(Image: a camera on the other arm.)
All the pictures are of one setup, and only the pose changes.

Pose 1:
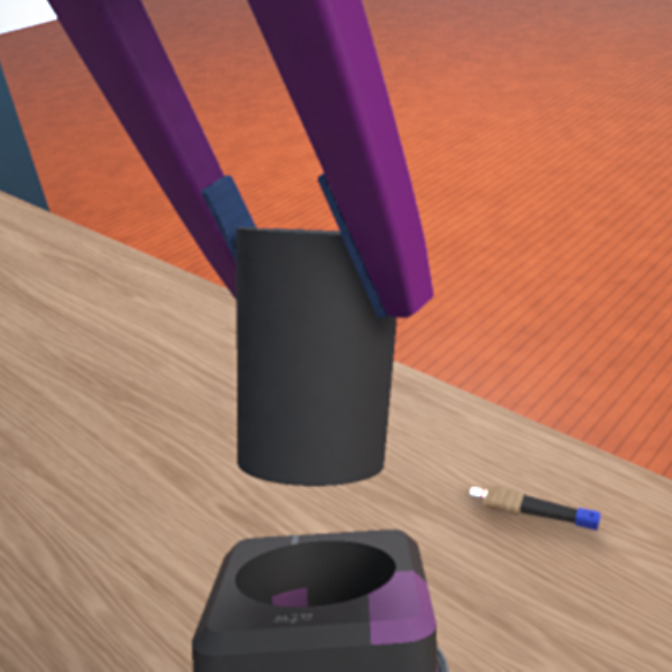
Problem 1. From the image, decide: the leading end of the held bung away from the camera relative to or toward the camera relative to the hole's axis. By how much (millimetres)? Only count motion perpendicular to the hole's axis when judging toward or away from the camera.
0.0 mm

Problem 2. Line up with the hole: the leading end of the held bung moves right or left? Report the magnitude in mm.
0.0 mm
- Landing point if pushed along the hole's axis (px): (316, 570)

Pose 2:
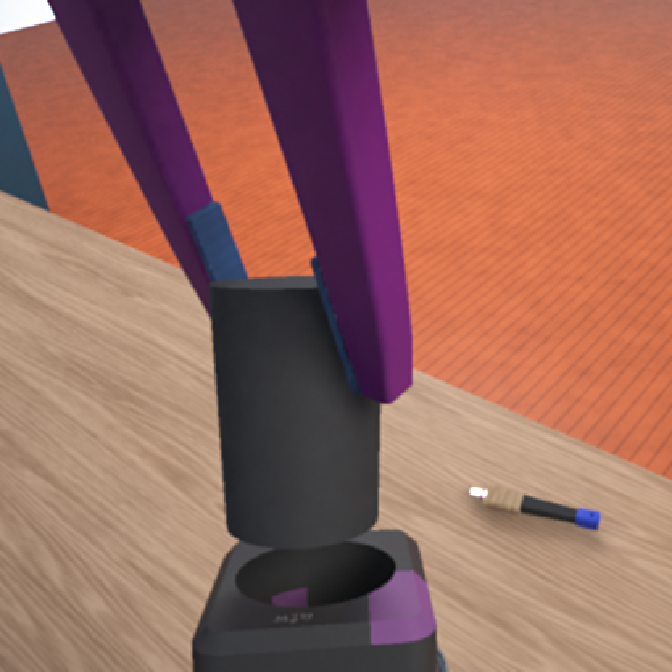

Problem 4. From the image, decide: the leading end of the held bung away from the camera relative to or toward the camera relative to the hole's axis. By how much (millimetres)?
Toward, 4.0 mm

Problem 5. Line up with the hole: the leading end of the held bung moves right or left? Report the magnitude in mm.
Right, 1.6 mm
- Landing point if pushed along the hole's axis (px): (306, 582)

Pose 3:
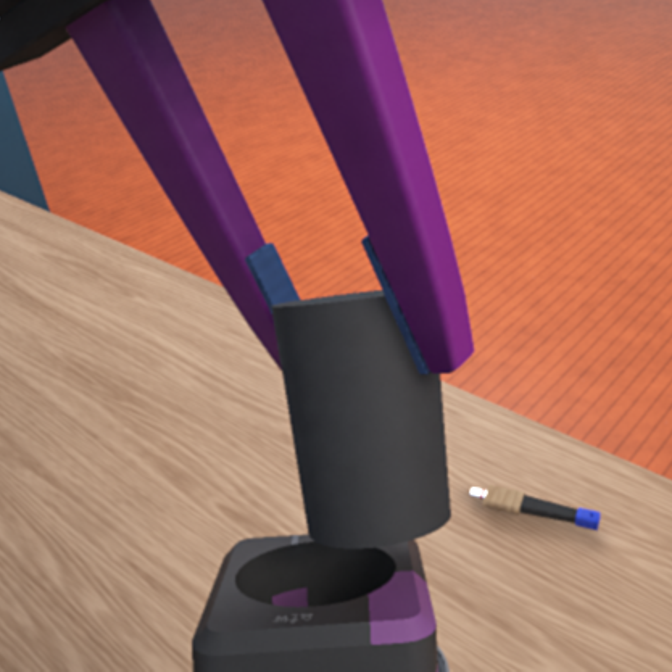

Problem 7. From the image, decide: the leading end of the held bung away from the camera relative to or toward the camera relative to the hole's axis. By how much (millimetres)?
Away, 0.6 mm

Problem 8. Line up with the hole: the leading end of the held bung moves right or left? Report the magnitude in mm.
Left, 10.1 mm
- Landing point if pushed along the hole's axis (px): (381, 564)

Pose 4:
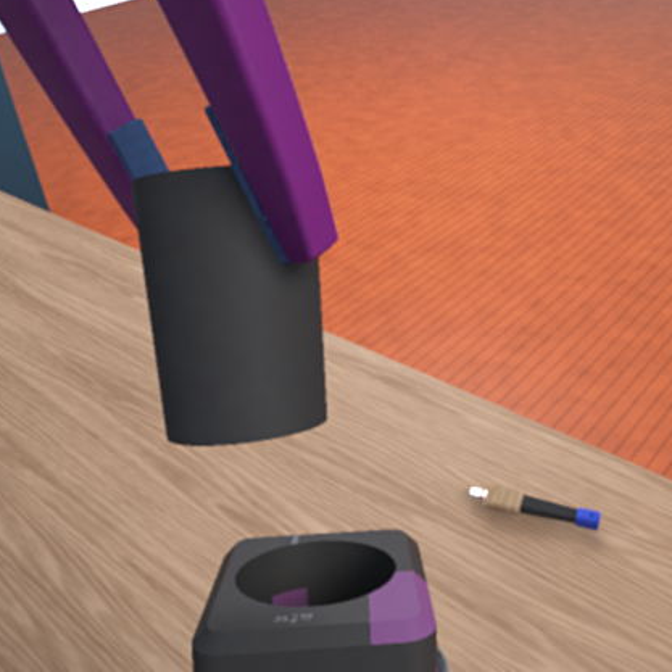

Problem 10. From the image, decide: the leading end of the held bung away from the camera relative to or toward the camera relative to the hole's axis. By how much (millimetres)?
Toward, 8.0 mm

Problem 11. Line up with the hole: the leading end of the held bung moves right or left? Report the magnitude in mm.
Right, 8.9 mm
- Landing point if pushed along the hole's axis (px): (256, 599)

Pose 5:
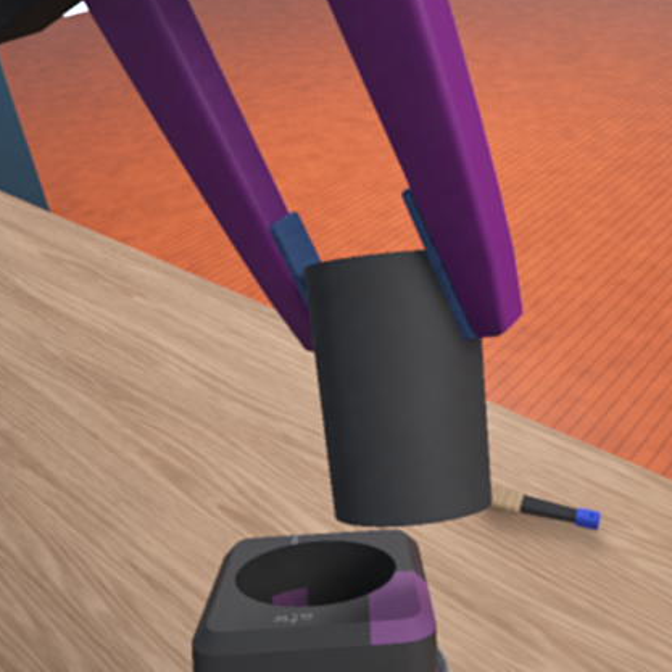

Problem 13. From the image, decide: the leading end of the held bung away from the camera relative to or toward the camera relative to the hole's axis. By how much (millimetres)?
Toward, 10.2 mm

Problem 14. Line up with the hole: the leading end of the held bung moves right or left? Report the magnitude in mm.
Left, 14.8 mm
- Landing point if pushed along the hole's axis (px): (416, 593)

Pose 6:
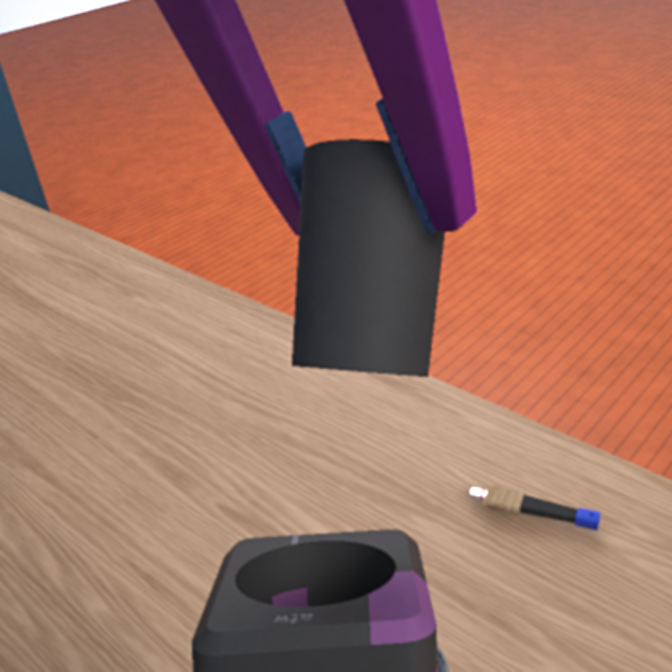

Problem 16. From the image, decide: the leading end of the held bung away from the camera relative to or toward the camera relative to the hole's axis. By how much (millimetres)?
Away, 8.0 mm

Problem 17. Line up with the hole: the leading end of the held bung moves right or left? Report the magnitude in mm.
Left, 8.3 mm
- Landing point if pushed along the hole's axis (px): (367, 547)

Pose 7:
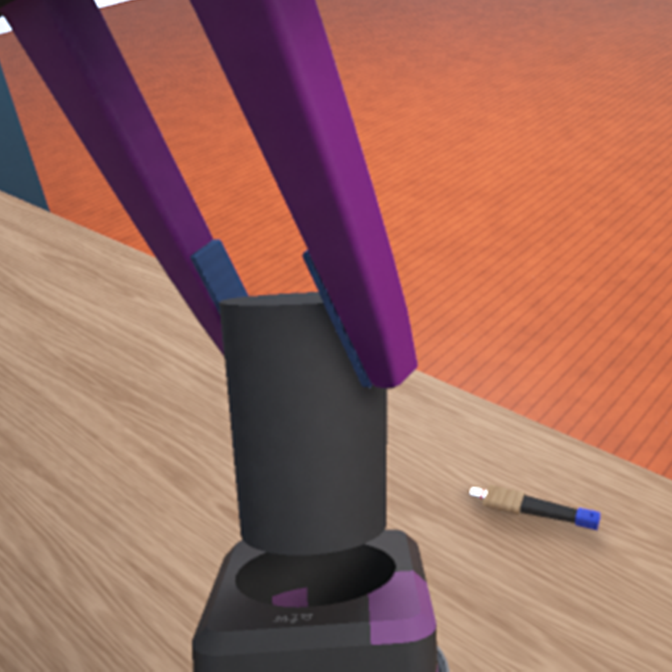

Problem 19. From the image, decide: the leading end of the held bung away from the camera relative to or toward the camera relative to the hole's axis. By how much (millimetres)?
0.0 mm

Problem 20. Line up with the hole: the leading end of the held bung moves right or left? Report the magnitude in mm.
0.0 mm
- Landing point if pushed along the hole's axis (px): (316, 570)

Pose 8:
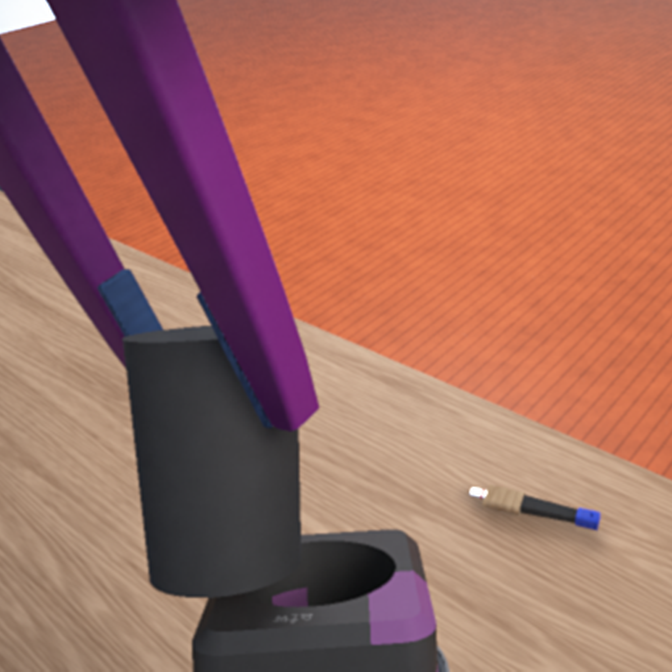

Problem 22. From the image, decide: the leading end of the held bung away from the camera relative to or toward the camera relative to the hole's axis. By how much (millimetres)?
Toward, 0.9 mm

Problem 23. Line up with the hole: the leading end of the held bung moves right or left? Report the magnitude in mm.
Right, 13.4 mm
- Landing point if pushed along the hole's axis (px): (227, 582)
